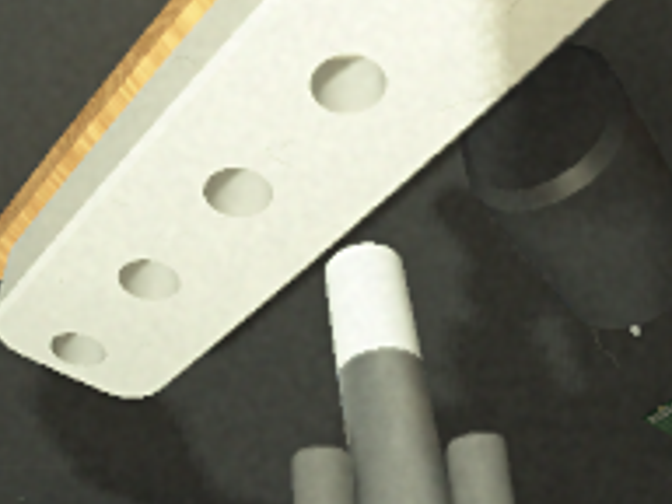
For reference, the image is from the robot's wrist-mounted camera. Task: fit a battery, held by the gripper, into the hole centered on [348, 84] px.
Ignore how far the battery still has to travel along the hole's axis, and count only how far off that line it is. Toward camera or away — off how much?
12 mm away from the camera.
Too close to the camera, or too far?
Too far.
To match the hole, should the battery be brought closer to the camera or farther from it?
Closer
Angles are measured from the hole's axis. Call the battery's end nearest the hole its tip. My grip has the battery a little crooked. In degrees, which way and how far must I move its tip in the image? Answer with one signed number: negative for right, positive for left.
-4°
